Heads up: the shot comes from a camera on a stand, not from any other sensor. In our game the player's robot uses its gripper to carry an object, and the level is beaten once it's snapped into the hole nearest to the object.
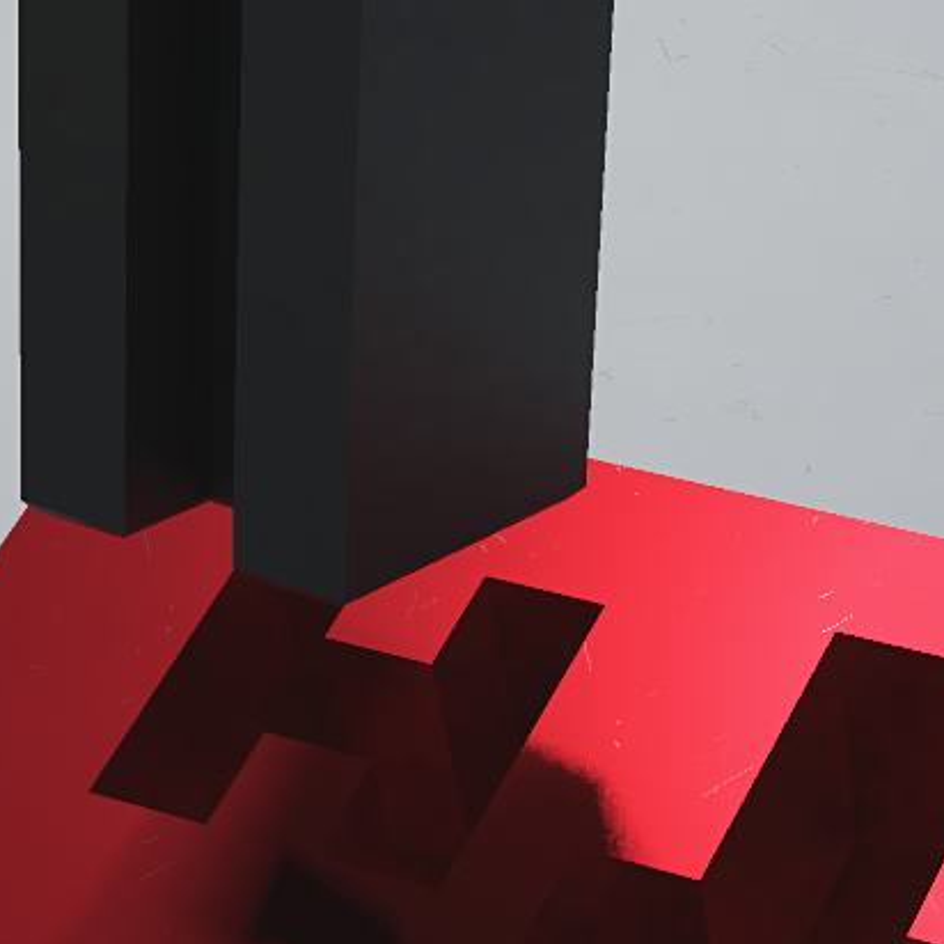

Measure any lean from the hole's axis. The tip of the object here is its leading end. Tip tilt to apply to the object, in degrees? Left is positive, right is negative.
-13.9°
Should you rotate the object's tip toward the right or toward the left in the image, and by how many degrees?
Toward the right, 13.9°
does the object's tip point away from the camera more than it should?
no
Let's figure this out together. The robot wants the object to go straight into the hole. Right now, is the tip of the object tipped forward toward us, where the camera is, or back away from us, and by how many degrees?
Forward toward us, 22.1 degrees.
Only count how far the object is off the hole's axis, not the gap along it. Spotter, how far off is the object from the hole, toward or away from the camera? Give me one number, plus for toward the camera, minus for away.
-1 mm
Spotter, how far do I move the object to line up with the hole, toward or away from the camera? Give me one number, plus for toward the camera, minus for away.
+1 mm
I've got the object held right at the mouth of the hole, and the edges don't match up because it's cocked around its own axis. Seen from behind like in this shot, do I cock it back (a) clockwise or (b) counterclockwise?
b
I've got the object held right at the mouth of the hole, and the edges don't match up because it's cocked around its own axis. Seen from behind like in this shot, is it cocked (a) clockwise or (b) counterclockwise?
a
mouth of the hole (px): (348, 698)
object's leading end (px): (305, 505)
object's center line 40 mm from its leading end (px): (315, 100)
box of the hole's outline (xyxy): [88, 530, 605, 878]
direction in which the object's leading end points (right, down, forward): [-0.02, 0.90, 0.44]
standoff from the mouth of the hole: 27 mm
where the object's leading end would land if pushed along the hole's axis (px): (349, 689)
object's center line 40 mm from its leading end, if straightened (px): (230, 191)
